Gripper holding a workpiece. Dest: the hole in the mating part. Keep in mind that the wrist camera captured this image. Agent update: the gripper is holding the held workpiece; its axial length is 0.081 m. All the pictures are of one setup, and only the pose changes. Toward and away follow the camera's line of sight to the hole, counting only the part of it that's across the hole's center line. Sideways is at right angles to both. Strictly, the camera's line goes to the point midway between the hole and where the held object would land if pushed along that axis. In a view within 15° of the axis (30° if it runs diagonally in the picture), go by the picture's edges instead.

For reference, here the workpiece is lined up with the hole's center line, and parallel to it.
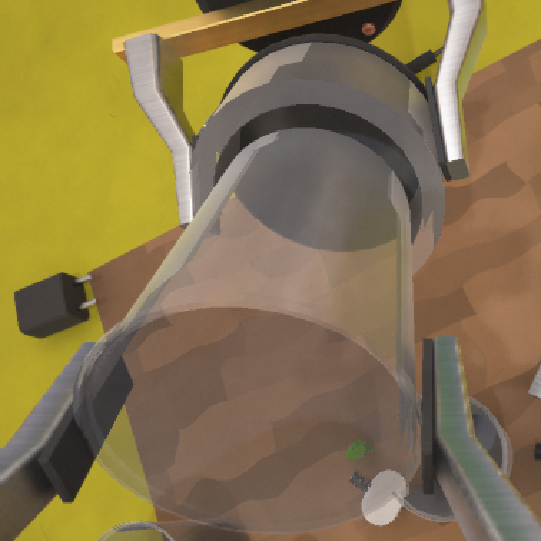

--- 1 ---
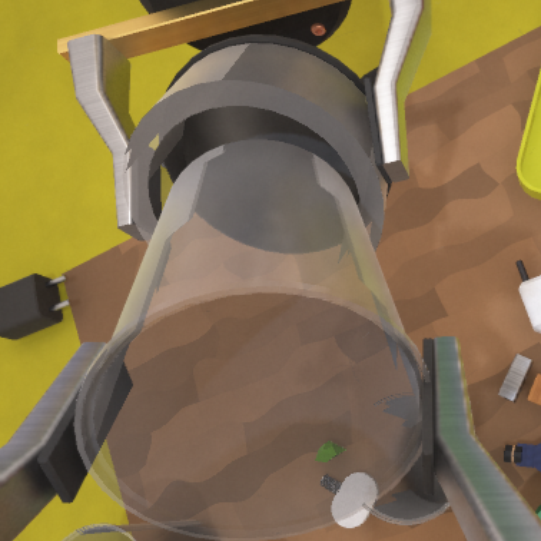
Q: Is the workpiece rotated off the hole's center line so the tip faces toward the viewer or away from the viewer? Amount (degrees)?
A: Away, 8°
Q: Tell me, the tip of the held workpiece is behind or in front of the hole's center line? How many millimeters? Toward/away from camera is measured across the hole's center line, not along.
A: Behind, 1.1 mm
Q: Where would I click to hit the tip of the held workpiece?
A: (265, 230)
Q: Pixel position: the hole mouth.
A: (257, 207)

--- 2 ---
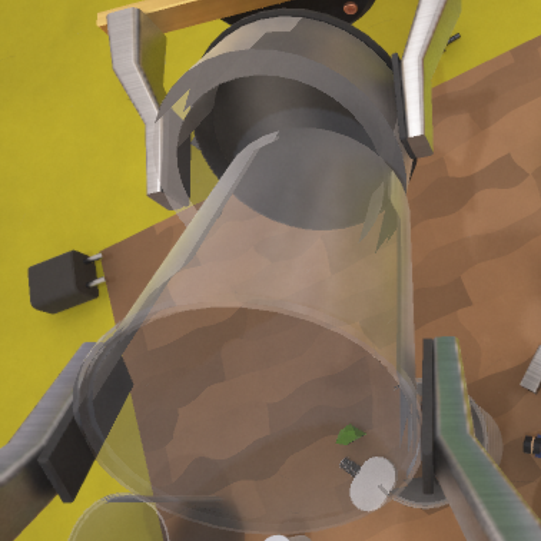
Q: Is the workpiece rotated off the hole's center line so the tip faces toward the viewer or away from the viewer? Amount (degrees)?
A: Away, 2°
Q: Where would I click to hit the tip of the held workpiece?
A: (316, 217)
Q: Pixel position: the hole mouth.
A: (281, 178)

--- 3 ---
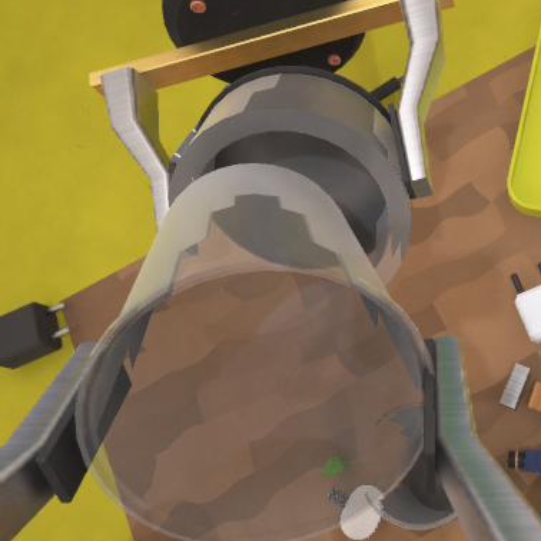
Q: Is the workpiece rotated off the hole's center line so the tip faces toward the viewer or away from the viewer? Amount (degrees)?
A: Away, 12°
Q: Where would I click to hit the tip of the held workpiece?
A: (259, 254)
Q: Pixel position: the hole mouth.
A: (292, 224)

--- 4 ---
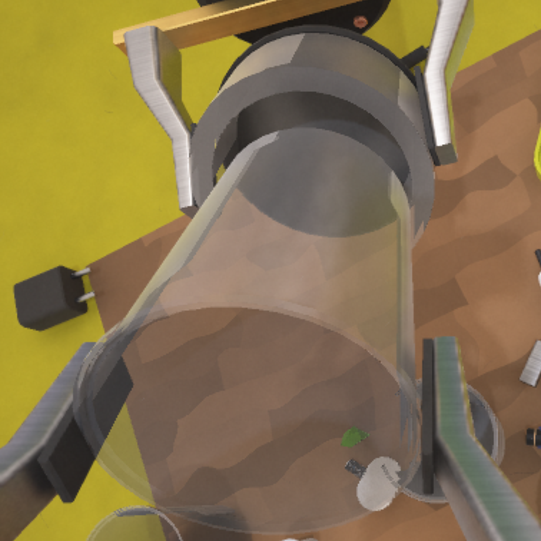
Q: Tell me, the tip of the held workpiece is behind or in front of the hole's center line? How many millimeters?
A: In front, 1.1 mm
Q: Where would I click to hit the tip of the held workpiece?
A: (316, 217)
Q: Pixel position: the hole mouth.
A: (314, 189)

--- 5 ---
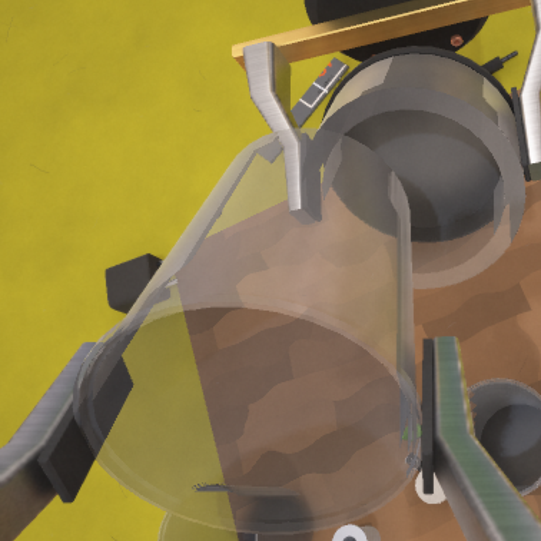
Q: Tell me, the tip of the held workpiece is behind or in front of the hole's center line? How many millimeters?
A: In front, 0.8 mm
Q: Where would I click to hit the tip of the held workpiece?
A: (316, 217)
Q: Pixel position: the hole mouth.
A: (413, 198)

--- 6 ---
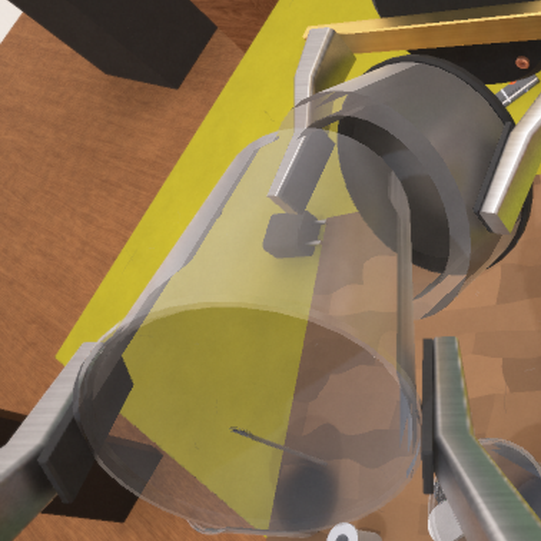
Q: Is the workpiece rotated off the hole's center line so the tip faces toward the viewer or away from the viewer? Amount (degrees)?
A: Away, 26°
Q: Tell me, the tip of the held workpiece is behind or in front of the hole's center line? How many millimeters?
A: Behind, 1.7 mm
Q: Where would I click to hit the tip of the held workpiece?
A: (316, 217)
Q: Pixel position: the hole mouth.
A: (364, 215)

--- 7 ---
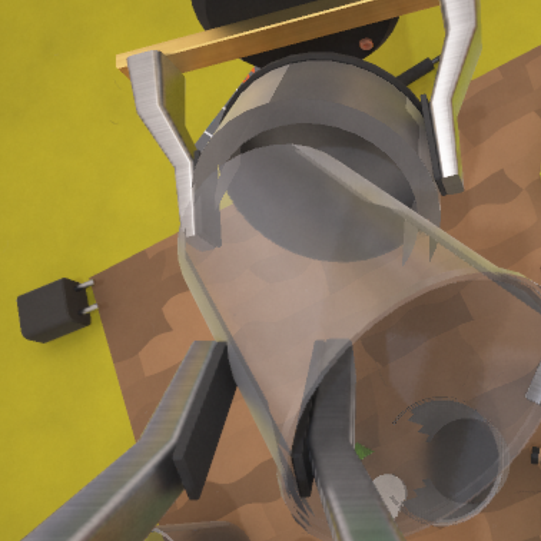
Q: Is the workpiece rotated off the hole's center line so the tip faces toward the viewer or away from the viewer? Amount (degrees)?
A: Away, 15°
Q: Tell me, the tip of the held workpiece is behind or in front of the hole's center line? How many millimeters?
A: In front, 1.4 mm
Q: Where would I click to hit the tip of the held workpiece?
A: (280, 239)
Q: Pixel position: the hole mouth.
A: (318, 219)
